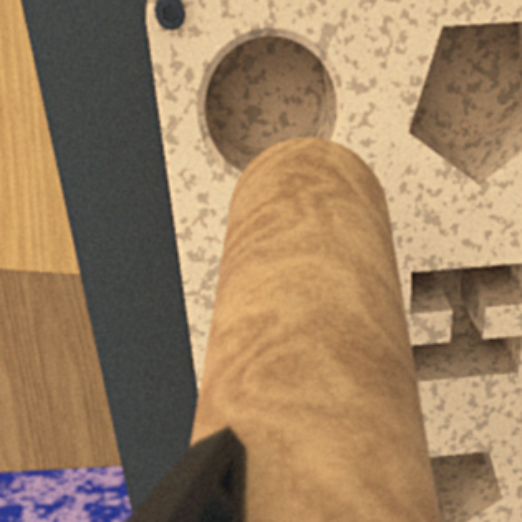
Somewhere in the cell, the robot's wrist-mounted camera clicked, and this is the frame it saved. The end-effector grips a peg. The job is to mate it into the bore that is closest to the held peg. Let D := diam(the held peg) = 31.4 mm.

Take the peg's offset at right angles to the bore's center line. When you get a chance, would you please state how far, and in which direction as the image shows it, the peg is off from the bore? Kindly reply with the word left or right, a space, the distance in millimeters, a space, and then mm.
right 0.7 mm
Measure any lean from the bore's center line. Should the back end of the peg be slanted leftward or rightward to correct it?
It should be slanted rightward.
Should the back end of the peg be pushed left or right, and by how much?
Right, 7°
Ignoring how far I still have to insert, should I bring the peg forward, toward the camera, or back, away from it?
I should bring it forward.
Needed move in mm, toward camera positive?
3.9 mm
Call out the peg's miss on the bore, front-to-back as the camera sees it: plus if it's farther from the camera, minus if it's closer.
+3.9 mm
